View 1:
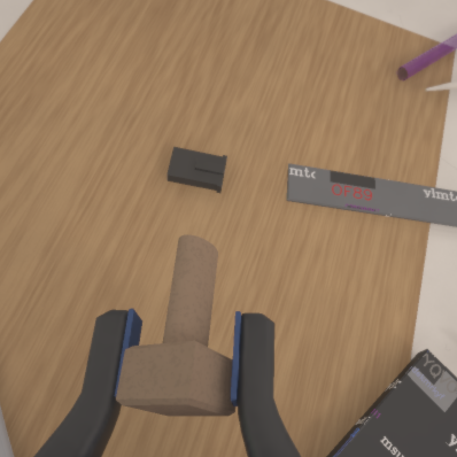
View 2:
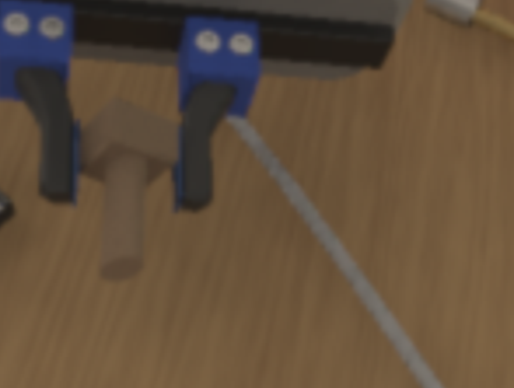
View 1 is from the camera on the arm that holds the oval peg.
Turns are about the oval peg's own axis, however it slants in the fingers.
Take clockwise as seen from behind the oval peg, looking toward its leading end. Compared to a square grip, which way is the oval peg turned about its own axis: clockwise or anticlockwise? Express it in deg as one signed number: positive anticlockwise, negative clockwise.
25
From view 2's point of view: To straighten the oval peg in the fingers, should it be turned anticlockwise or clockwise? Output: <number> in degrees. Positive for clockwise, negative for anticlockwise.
-25
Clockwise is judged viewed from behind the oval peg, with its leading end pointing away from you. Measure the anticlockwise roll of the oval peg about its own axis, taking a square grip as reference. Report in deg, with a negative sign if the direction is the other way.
25
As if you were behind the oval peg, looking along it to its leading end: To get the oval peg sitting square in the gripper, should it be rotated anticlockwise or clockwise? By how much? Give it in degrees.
25° clockwise
